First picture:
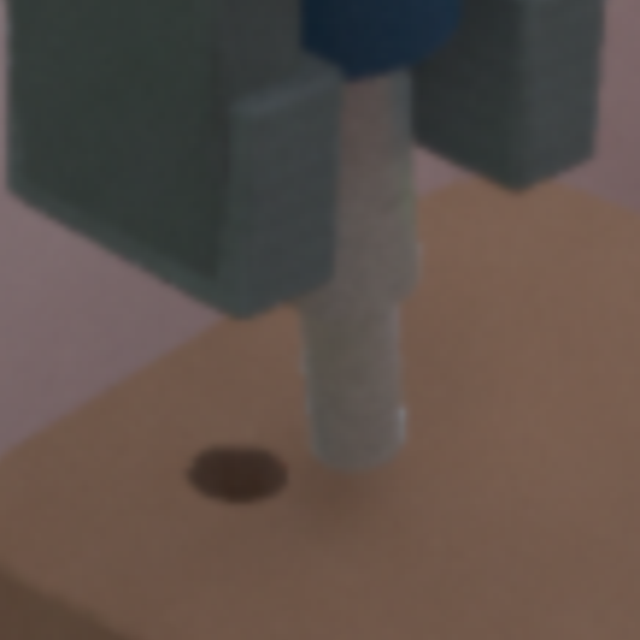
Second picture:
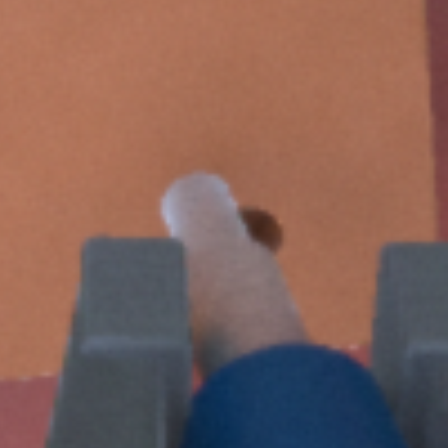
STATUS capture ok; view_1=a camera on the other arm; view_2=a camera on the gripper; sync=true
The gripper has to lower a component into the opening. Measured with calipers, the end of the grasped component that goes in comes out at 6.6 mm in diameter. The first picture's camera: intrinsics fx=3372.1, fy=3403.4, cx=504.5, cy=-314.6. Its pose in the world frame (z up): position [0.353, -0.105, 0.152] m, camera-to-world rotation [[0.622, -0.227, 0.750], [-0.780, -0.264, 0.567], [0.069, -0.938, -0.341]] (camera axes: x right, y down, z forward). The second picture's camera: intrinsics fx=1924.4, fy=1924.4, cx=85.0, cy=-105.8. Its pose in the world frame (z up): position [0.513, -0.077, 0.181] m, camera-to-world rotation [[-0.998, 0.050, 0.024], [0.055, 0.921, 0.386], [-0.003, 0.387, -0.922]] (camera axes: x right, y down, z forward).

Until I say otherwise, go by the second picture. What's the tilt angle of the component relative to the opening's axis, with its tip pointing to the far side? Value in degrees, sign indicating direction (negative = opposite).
-1
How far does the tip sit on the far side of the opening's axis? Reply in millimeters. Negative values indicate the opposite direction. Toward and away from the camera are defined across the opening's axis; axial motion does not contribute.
-6.7
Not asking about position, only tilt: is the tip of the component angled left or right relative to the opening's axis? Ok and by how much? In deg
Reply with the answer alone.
8° left
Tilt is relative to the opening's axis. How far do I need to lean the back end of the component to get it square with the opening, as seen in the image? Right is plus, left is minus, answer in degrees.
-8°
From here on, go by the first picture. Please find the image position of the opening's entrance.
(237, 473)
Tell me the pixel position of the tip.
(357, 441)
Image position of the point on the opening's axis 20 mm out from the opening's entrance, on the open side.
(250, 212)
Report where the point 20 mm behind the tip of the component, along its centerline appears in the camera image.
(341, 195)
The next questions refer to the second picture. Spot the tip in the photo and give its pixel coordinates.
(196, 201)
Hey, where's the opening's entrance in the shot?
(247, 238)
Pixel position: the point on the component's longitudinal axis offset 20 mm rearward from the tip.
(243, 327)
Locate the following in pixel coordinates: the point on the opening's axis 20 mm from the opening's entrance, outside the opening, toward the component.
(264, 365)
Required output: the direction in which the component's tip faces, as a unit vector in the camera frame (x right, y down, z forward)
[-0.15, -0.39, 0.91]
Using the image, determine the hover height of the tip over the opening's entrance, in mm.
3.2
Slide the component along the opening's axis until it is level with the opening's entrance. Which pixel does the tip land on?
(194, 184)
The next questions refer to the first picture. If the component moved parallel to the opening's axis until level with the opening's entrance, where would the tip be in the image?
(354, 481)
